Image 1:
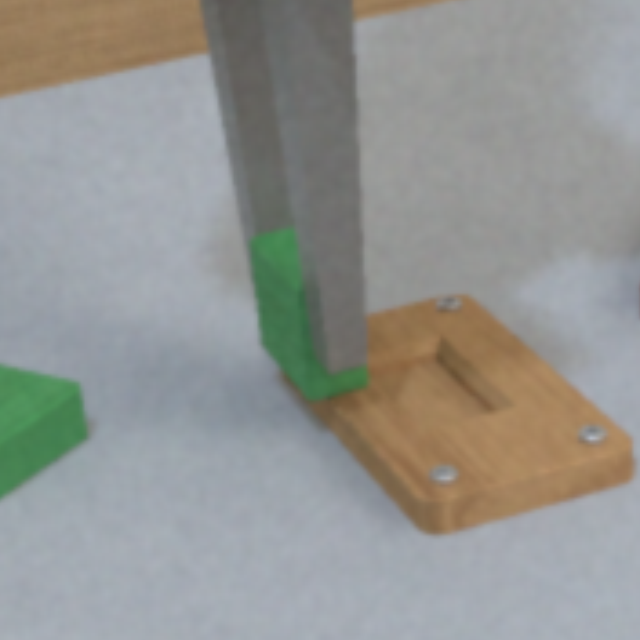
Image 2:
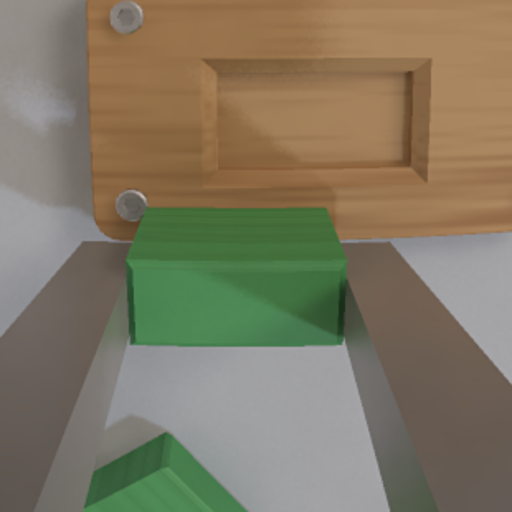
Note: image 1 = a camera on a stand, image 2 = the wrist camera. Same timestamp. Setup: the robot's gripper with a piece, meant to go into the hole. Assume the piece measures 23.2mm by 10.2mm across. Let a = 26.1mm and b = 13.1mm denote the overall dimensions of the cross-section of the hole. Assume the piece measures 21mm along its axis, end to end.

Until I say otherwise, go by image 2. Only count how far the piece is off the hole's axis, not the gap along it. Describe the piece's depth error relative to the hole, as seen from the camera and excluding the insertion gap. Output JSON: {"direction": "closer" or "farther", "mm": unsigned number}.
{"direction": "farther", "mm": 13}
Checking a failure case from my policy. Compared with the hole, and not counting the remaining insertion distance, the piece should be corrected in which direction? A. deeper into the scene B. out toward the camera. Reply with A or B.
B
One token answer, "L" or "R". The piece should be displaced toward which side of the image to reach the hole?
R
